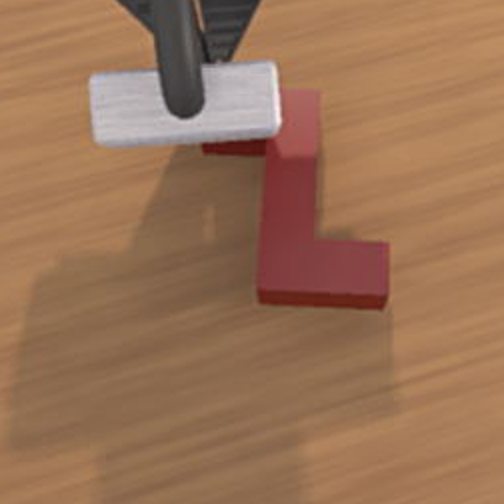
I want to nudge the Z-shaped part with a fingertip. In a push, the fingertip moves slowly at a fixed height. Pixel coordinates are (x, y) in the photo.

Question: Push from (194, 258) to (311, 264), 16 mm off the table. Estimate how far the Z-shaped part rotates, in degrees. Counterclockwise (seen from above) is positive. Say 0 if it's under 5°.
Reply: 25
